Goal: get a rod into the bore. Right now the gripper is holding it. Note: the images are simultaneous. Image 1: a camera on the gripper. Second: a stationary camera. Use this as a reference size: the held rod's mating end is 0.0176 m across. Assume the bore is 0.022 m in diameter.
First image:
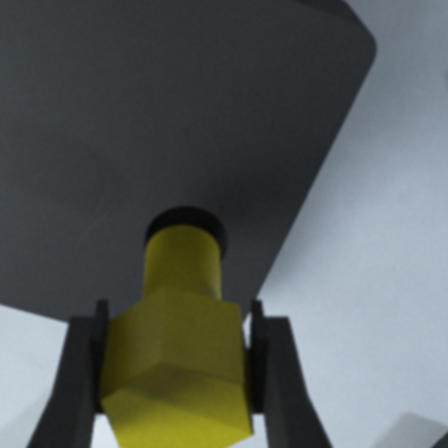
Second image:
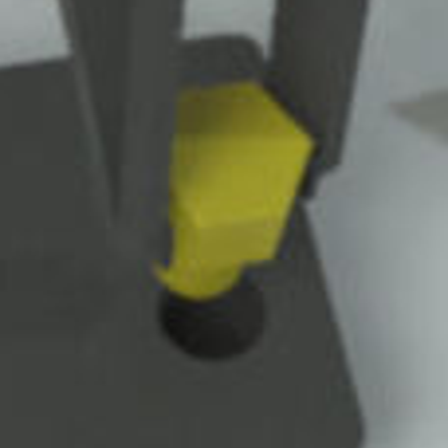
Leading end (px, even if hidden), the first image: [182, 249]
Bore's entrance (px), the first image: [186, 243]
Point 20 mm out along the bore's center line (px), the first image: [186, 286]
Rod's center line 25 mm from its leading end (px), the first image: [180, 322]
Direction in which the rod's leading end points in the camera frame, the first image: [0.02, -0.65, 0.76]
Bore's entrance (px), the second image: [211, 312]
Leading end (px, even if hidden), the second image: [196, 259]
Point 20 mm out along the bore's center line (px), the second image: [218, 261]
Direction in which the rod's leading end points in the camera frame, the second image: [-0.04, 0.45, 0.89]
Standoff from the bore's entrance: 12.9 mm
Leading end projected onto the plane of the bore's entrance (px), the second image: [192, 291]
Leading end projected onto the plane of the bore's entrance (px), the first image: [182, 223]
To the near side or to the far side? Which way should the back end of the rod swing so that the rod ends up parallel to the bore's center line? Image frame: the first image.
Near side
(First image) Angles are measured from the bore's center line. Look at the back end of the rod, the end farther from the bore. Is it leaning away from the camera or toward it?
Away
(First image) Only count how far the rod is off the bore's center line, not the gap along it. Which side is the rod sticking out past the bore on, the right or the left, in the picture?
left
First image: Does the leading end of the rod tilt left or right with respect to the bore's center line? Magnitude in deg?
1.3 deg right
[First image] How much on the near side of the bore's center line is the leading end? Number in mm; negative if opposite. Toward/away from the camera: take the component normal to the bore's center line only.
5.8
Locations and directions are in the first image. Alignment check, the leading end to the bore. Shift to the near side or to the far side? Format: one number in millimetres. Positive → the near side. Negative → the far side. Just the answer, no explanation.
-5.8
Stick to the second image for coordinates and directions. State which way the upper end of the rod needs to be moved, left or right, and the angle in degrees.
Left, 3.9 degrees
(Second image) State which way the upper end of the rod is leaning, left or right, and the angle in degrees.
Right, 3.9 degrees
